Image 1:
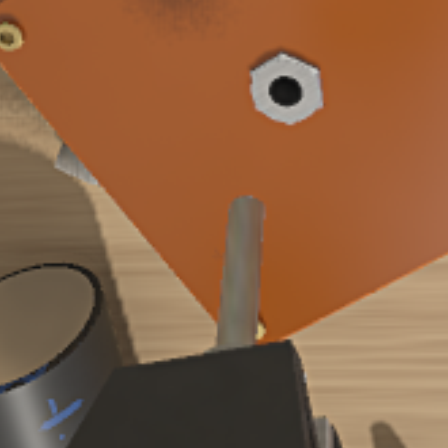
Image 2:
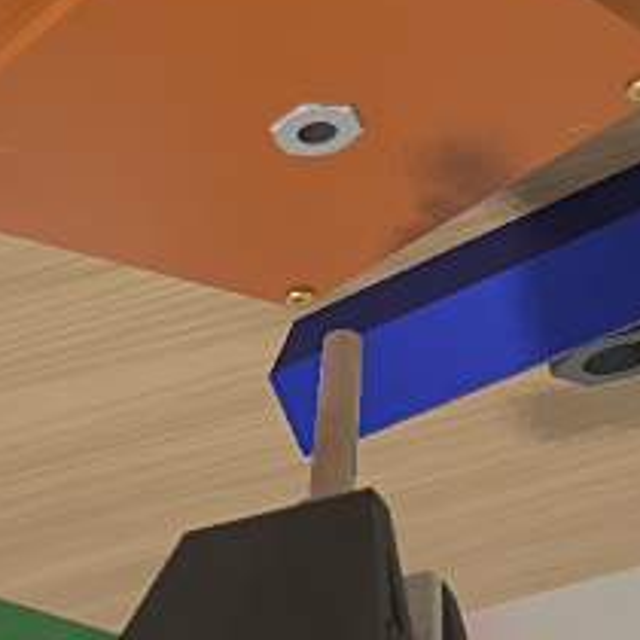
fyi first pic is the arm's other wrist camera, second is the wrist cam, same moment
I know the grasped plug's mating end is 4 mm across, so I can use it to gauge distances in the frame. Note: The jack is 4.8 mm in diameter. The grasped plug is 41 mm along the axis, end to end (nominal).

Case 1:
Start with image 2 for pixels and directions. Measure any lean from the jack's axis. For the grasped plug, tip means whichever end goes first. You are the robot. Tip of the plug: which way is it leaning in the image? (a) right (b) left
a

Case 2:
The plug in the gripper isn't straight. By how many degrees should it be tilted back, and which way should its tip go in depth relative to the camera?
15°, tip toward the camera

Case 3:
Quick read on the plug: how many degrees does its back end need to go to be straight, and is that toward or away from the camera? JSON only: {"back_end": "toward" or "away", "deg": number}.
{"back_end": "away", "deg": 15}
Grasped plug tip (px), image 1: [247, 203]
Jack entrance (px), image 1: [285, 91]
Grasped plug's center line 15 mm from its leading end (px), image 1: [236, 334]
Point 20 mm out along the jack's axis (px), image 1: [258, 183]
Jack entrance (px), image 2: [317, 132]
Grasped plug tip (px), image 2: [343, 337]
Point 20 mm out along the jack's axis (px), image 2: [334, 299]
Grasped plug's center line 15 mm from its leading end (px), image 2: [332, 484]
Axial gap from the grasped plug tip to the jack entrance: 24 mm
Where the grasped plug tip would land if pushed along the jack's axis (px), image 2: [321, 133]
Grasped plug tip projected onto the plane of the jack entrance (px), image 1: [282, 89]

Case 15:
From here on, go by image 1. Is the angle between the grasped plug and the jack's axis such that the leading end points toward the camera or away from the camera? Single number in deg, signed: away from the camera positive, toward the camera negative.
-14
